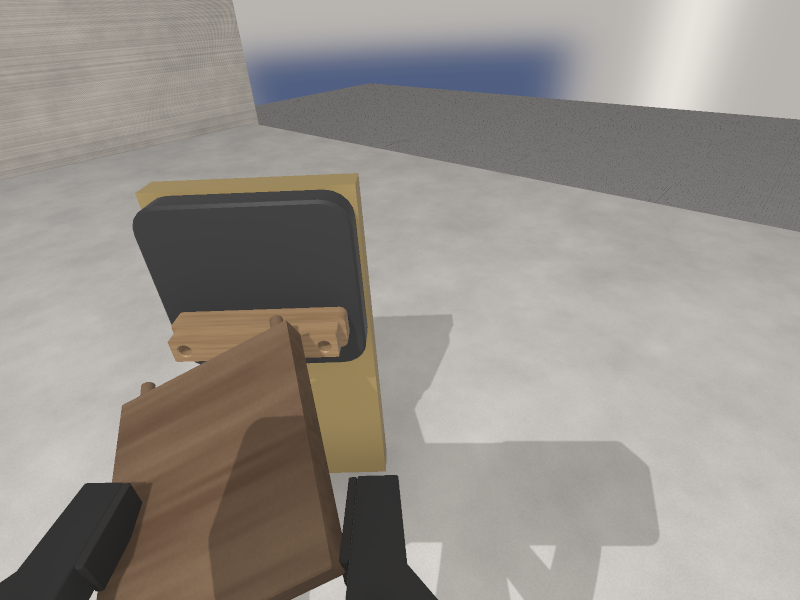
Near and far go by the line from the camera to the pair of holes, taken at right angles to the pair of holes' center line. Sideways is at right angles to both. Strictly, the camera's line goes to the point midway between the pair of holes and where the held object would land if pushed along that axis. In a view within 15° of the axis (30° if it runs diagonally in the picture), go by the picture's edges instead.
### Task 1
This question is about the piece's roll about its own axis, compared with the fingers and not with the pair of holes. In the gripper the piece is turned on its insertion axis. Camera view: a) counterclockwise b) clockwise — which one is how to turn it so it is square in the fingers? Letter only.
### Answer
b

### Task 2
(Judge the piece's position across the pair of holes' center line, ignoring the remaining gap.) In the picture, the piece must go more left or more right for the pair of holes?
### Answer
More right

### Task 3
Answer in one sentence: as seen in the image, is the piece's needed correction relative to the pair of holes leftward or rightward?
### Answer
Its needed correction is rightward.

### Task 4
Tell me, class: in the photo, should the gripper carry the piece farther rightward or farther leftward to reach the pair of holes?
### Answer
It should carry it farther rightward.

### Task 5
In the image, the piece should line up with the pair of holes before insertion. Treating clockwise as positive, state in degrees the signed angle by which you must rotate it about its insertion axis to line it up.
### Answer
+21°

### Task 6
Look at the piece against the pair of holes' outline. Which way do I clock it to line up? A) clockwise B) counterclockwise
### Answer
A

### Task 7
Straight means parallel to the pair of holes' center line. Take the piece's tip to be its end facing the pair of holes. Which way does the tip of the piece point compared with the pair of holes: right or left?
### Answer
Left

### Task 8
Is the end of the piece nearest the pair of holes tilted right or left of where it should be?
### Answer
left
